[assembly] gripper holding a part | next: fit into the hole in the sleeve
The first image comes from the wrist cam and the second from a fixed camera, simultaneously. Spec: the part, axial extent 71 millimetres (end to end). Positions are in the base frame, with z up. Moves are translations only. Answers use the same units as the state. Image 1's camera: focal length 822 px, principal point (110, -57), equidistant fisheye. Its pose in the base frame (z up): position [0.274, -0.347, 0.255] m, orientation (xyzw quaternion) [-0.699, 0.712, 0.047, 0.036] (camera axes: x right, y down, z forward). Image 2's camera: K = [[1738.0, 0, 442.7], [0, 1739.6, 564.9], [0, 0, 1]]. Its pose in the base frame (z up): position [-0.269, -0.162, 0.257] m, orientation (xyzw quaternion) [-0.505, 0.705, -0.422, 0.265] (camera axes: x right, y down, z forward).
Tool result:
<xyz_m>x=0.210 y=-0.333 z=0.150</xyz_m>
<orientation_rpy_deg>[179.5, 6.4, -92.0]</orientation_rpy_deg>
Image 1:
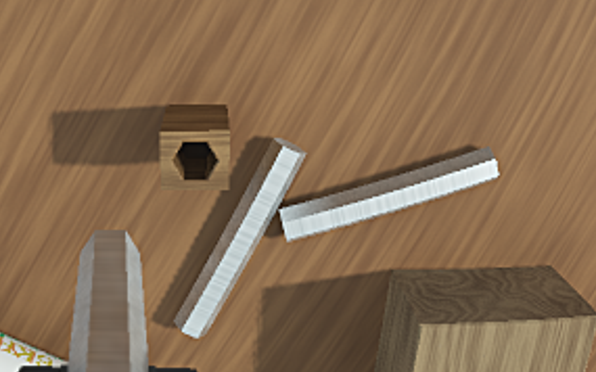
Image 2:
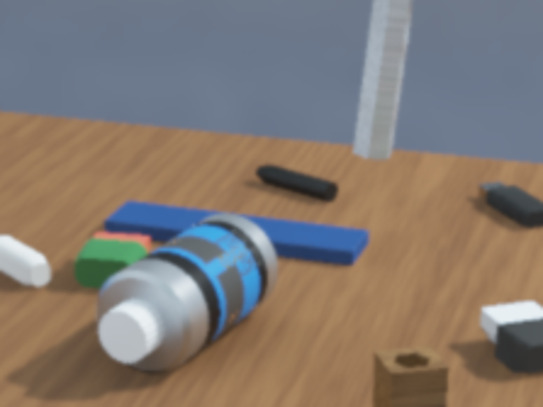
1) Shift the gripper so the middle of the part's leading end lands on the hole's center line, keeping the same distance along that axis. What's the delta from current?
x=0.000 y=-0.016 z=0.000
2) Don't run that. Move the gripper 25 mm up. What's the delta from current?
x=0.000 y=0.000 z=0.025
